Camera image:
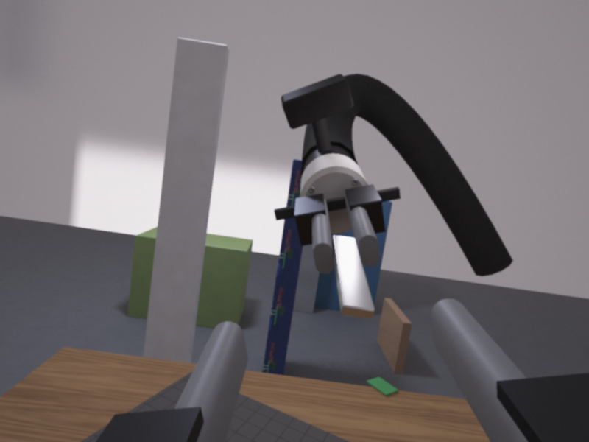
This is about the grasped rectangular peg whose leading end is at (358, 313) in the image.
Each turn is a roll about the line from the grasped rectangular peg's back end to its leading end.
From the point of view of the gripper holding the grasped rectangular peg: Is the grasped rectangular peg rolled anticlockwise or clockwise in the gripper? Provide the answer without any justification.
anticlockwise
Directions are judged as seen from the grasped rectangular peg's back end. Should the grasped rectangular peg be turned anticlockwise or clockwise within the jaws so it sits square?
clockwise
